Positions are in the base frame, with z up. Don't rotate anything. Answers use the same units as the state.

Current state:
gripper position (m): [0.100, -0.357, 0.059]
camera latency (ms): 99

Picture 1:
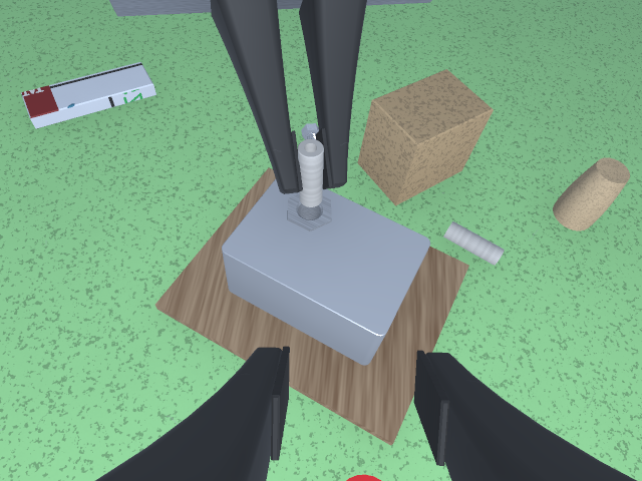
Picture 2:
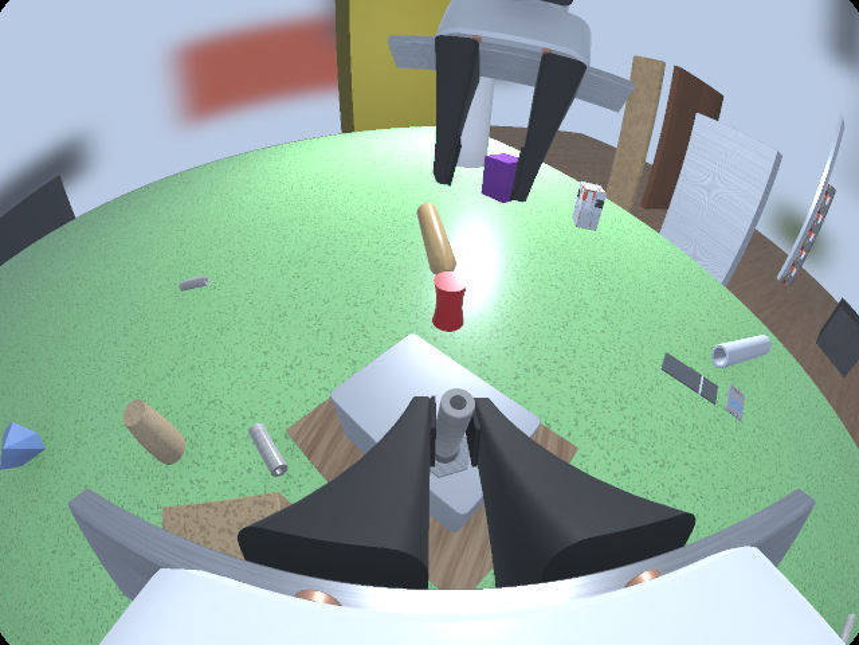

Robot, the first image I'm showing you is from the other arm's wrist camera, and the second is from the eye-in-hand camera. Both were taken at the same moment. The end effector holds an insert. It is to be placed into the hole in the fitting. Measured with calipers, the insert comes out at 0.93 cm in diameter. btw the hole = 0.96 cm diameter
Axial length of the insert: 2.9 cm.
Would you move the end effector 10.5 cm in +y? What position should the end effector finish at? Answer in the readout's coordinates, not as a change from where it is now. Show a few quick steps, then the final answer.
Now at [0.100, -0.357, 0.059]
Move by [0.000, 0.105, 0.000]
x: 0.100 + 0.000 = 0.100
y: -0.357 + 0.105 = -0.252
z: 0.059 + 0.000 = 0.059
Answer: [0.100, -0.252, 0.059]
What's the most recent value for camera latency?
99 ms
